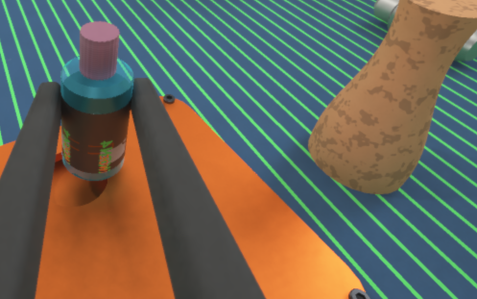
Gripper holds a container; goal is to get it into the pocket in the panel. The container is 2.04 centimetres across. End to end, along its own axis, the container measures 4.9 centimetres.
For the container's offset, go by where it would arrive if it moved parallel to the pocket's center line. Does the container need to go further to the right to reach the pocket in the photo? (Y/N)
N
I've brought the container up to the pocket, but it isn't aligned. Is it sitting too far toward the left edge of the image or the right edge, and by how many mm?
The right edge, 6.7 mm
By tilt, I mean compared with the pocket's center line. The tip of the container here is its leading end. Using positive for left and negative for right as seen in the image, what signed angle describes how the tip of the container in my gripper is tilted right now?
2°
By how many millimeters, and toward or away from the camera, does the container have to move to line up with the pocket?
4.9 mm toward the camera.
